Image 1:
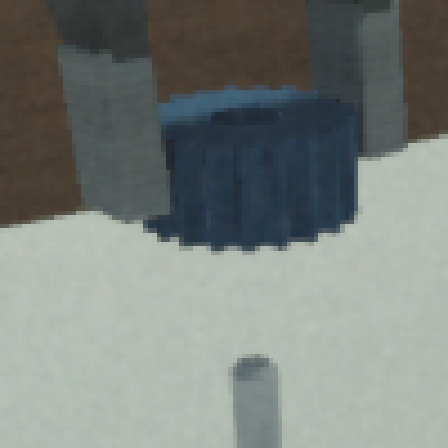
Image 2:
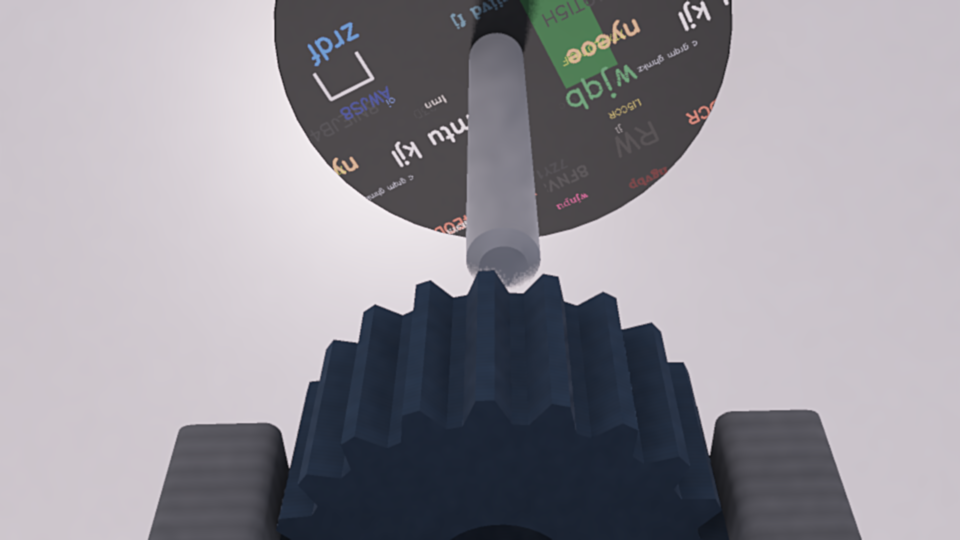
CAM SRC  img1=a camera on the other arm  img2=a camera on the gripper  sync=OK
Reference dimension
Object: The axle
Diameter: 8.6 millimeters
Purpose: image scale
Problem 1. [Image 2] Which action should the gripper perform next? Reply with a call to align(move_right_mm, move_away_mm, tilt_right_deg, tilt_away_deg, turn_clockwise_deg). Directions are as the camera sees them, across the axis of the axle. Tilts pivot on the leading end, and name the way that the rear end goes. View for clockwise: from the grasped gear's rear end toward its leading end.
align(0.8, 0.3, 1, 0, 0)
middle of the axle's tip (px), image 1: (253, 362)
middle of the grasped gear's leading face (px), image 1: (249, 212)
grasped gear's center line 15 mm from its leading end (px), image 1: (244, 122)
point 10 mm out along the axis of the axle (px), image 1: (250, 310)
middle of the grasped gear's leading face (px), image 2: (500, 432)
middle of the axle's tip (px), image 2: (503, 266)
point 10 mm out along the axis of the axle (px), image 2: (505, 319)
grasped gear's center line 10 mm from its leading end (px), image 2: (500, 514)
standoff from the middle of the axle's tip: 0.0275 m
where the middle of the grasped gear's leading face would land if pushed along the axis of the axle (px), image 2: (496, 265)
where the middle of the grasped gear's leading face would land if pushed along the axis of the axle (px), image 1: (258, 361)
